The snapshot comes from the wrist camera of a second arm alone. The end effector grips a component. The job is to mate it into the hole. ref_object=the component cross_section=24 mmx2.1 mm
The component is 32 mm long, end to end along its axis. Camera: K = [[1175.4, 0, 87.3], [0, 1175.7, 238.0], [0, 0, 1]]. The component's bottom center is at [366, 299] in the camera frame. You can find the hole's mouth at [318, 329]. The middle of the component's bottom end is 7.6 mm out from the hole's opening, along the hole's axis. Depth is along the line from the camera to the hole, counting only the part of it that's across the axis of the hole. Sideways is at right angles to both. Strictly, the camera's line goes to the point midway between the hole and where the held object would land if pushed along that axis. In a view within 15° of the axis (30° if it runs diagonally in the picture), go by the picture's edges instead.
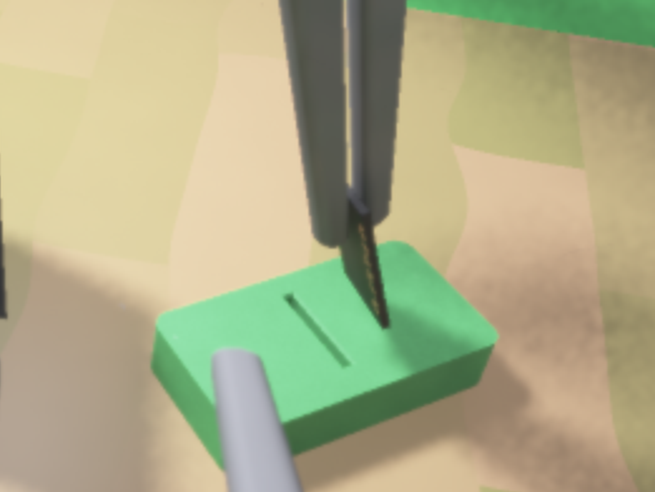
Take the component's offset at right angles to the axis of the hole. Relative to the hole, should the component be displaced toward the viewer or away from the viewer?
Toward the viewer

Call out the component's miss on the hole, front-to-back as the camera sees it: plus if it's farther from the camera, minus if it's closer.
+6.2 mm

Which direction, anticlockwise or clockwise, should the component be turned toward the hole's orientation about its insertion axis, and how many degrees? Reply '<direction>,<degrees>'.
anticlockwise,15

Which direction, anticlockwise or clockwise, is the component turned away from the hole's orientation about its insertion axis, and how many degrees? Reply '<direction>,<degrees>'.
clockwise,15

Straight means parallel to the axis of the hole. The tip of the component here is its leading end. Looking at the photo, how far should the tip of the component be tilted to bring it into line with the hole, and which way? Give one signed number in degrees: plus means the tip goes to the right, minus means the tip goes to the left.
-21°

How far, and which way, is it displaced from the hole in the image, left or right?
8.8 mm right

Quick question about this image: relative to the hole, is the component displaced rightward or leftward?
It's displaced rightward.

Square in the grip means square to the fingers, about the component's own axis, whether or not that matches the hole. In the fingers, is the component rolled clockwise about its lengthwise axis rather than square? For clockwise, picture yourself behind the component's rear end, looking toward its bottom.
yes

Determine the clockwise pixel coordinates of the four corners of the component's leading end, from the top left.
[344, 273], [352, 270], [391, 327], [382, 330]

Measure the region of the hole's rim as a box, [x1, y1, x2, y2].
[284, 294, 353, 366]

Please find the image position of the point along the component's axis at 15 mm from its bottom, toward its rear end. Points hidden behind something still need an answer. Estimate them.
[357, 248]

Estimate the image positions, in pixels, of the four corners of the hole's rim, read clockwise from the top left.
[284, 296], [293, 294], [353, 363], [344, 366]

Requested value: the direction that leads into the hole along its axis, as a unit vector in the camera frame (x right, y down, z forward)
[-0.06, 0.75, 0.66]

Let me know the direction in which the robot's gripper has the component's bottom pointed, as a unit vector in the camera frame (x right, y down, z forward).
[0.27, 0.80, 0.54]

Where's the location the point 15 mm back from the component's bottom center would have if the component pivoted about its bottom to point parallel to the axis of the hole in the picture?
[381, 251]

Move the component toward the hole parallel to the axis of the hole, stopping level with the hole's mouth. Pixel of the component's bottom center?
[359, 322]
